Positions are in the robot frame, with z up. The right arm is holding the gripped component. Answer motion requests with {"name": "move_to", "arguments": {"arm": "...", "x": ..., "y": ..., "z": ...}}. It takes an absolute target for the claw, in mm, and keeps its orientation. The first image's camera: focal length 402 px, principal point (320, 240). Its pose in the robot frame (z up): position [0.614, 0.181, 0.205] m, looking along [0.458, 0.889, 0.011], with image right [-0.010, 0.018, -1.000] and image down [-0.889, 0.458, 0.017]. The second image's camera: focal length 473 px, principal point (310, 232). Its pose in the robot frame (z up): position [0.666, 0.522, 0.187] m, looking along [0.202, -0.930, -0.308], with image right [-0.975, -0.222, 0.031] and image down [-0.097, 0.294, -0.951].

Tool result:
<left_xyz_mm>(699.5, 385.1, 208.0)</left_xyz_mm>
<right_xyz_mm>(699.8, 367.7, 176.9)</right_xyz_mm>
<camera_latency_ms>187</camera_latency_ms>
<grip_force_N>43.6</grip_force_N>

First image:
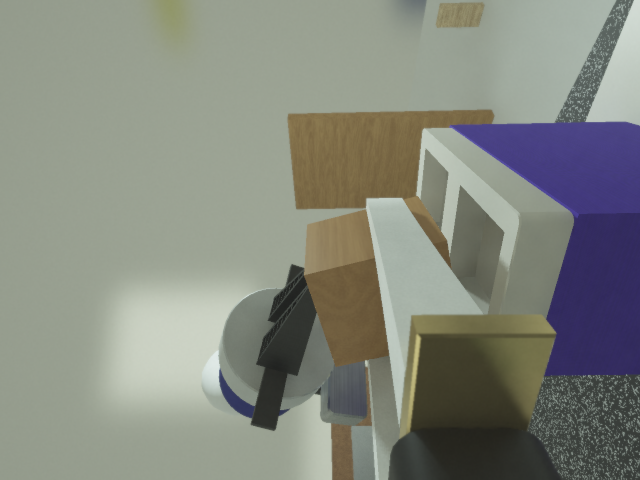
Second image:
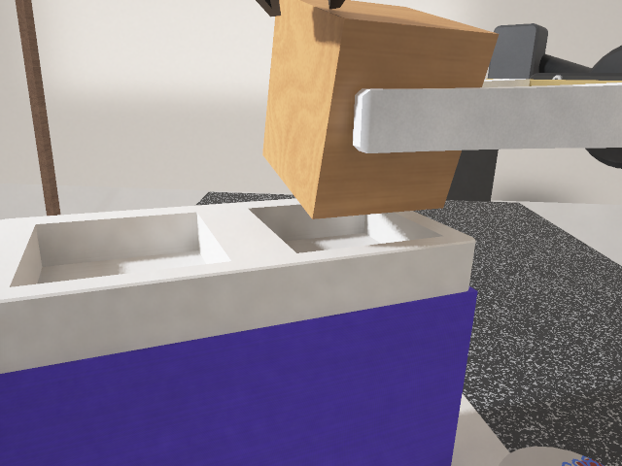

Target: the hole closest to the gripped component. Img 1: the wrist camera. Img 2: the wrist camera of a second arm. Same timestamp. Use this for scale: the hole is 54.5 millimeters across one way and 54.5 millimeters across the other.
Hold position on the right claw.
{"name": "move_to", "arguments": {"arm": "right", "x": 699.8, "y": 367.7, "z": 176.9}}
